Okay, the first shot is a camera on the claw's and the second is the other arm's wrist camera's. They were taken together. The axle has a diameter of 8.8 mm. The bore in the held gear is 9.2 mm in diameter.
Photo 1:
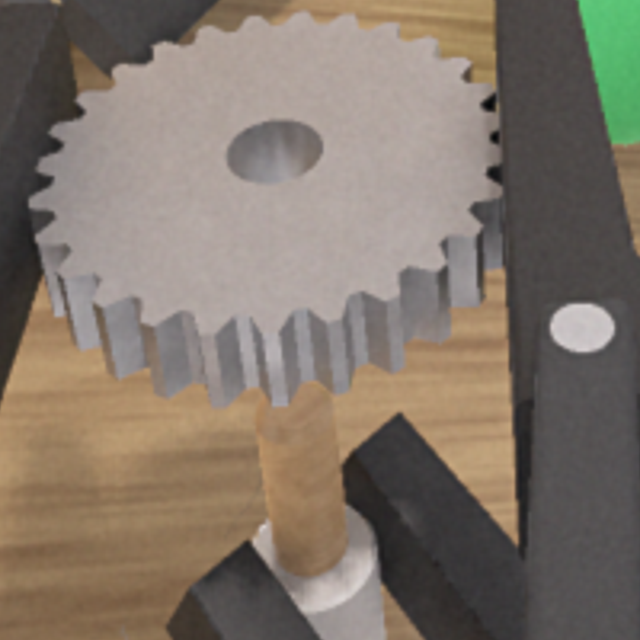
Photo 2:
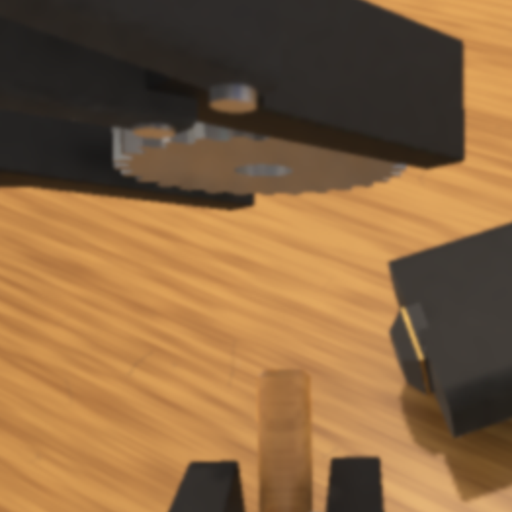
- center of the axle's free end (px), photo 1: x=293, y=405
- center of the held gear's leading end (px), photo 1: x=283, y=219
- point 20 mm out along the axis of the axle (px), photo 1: x=276, y=271
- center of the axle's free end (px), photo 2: x=283, y=369
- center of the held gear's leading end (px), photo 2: x=263, y=170
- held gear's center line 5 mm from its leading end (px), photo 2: x=263, y=138
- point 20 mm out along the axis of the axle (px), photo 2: x=281, y=247
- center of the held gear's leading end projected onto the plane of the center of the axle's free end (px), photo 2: x=267, y=370
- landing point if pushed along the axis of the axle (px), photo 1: x=310, y=441

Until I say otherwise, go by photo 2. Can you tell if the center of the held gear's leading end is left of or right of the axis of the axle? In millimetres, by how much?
left, 3 mm

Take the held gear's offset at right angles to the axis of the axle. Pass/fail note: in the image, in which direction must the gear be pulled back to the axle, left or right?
Right

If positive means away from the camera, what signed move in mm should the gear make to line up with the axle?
+5 mm

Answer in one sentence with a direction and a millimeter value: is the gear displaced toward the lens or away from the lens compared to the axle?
It is displaced 5 mm toward the lens.

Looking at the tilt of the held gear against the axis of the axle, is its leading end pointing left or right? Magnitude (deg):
0°

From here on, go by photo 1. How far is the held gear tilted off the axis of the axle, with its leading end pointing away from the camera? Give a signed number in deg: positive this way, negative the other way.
0
